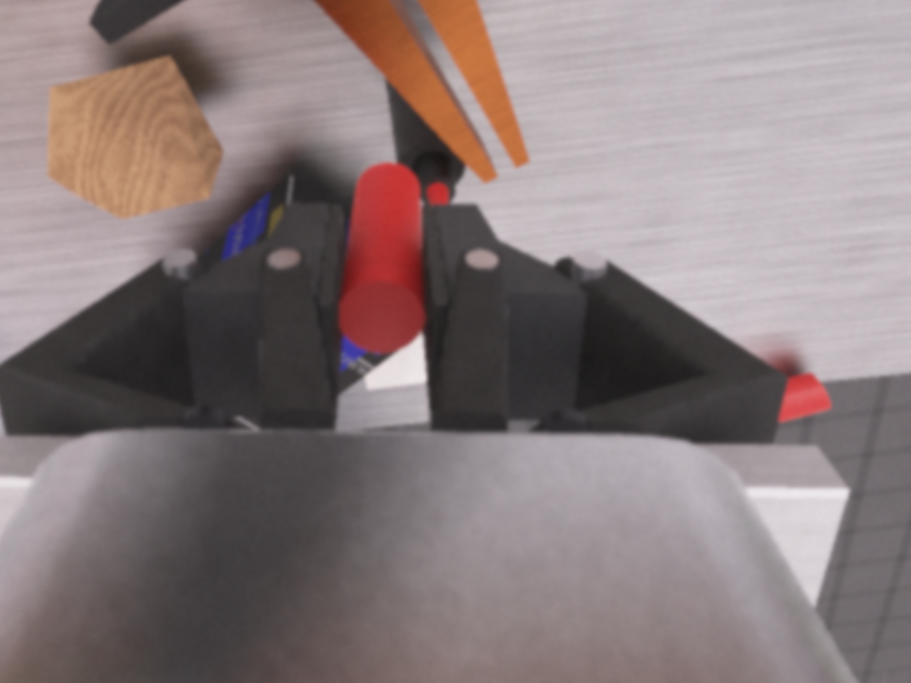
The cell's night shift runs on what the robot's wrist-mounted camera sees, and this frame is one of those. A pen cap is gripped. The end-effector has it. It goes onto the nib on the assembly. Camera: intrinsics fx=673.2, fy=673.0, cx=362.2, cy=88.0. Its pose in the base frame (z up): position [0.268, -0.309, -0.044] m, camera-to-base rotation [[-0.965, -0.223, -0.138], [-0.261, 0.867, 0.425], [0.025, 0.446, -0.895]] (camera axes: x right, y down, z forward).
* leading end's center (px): (387, 190)
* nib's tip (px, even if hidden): (441, 210)
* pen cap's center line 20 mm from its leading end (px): (385, 240)
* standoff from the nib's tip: 1.1 mm
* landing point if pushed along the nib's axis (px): (387, 187)
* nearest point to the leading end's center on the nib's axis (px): (441, 213)
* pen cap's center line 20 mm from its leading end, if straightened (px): (394, 251)
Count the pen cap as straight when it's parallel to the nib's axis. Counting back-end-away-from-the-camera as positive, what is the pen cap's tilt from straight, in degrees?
-8 degrees
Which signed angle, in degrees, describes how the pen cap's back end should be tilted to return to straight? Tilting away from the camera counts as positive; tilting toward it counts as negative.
+8°
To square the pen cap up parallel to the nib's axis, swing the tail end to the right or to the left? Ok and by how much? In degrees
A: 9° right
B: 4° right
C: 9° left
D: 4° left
B
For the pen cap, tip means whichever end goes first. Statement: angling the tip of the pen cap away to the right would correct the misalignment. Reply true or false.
false
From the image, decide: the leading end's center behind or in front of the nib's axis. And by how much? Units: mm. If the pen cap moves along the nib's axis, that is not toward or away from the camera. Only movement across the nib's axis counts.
8.3 mm in front
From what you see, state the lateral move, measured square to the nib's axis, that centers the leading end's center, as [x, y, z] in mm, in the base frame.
[-13.3, 3.0, 0.0]
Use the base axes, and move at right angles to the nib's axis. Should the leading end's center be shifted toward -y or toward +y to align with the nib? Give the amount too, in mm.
3.0 mm +y
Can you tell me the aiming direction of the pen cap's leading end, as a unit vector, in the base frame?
[-0.12, 0.10, -0.99]
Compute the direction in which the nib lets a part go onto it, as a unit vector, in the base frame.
[0.00, 0.00, -1.00]
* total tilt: 9°
